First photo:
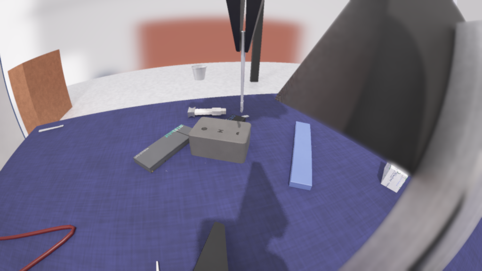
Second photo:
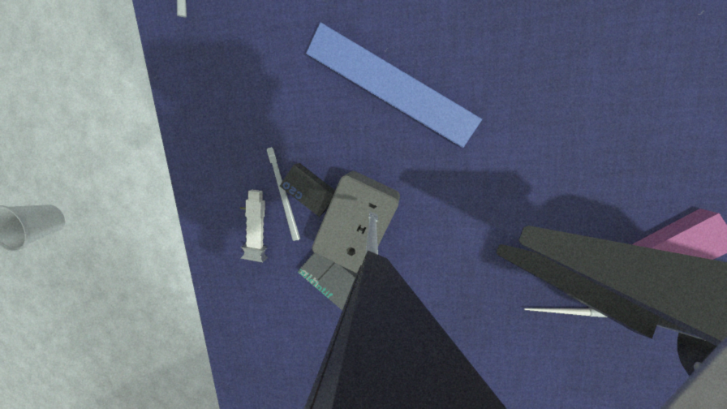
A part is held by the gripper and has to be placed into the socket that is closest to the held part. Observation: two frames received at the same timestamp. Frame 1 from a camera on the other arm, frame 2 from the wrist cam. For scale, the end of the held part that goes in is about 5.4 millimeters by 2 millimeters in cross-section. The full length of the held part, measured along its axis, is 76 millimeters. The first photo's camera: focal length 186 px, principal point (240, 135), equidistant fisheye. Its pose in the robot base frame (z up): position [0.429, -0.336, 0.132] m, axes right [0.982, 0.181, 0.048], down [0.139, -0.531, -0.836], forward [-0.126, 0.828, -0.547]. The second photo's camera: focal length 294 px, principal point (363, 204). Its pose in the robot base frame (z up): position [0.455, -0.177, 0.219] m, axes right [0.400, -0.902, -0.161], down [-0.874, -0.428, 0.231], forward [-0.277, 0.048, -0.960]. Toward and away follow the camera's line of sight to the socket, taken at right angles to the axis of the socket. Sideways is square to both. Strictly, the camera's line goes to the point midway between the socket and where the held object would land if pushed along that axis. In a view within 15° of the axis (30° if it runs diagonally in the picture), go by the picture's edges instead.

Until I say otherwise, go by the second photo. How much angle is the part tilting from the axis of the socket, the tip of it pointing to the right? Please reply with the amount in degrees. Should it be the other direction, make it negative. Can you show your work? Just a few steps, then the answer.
Tip at (372, 213)
30 mm back along its center line: (372, 233)
If it were straight, that would be at (364, 229)
The difference has a component of 8.3 px to the right
At about 2.06 px/mm, that's 8.3 / 2.06 = 4.0 mm
Its tail end leans asin(4.0 / 30) = 8° that way, so its tip points to the left
Answer: -8
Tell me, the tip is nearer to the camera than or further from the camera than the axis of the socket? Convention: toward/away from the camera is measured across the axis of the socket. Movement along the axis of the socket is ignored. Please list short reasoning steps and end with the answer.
The second photo: tip at (372, 213), socket at (372, 206)
The first photo: tip at (241, 111), socket at (237, 133)
Let g be the gap along the axis, d the offset away from the second photo's camera, and s the offset to the right in the second photo
s ≈ 2.6 mm
In the second photo it looks 3.7 mm out along the axis: 0.27 g + 0.96 d - 0.02 s = 3.7
In the first photo it looks 21.0 mm out along the axis: 0.84 g + 0.12 d - 0.53 s = 21.0
Solving: g = 27.2 mm, d = -3.7 mm
Answer: Nearer
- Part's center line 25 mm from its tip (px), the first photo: (242, 88)
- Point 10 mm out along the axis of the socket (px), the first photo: (237, 125)
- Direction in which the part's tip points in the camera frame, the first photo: [-0.02, 0.76, 0.65]
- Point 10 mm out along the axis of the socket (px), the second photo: (370, 209)
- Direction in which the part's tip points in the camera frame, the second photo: [0.04, -0.29, 0.96]
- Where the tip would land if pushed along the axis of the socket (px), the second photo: (378, 203)
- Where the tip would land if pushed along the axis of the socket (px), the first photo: (240, 135)
